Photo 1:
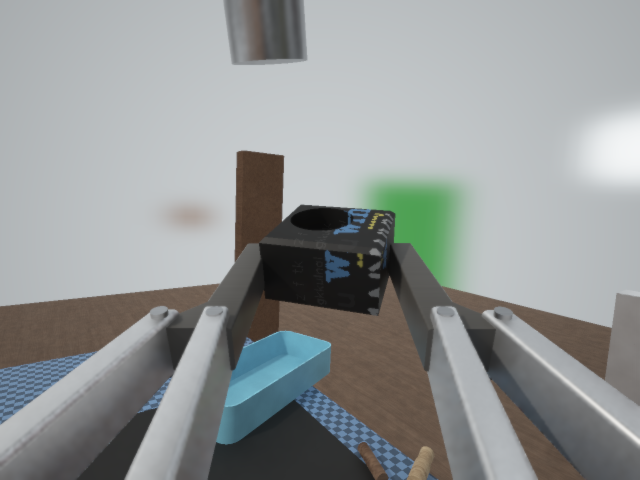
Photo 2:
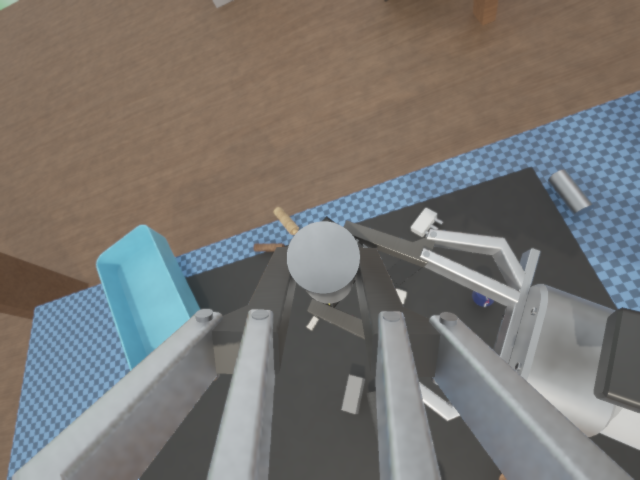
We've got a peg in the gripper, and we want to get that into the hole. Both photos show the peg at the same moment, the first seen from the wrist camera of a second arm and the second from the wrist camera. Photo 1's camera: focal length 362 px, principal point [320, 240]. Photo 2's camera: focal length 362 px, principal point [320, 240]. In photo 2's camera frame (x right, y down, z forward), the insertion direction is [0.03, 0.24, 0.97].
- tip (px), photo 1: [269, 62]
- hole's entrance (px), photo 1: [321, 218]
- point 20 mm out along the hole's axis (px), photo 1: [320, 171]
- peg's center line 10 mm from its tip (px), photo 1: [266, 26]
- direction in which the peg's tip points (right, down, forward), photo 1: [0.06, 0.92, 0.39]
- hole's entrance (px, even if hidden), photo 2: [319, 262]
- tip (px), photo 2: [328, 278]
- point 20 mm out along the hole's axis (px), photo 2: [318, 256]
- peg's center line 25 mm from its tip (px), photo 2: [326, 271]
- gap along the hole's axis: 59 mm
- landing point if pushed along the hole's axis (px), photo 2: [329, 290]
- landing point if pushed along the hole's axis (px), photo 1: [283, 231]
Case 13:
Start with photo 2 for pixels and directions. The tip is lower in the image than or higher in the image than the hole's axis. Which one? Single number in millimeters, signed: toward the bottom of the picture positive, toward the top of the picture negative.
19
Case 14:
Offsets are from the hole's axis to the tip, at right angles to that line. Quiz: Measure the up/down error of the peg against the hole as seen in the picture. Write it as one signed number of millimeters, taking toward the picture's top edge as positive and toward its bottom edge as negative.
-19 mm
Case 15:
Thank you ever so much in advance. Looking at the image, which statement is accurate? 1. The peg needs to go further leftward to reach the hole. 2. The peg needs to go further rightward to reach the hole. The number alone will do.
1
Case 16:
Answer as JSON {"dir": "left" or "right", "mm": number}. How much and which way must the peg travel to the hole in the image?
{"dir": "left", "mm": 6}
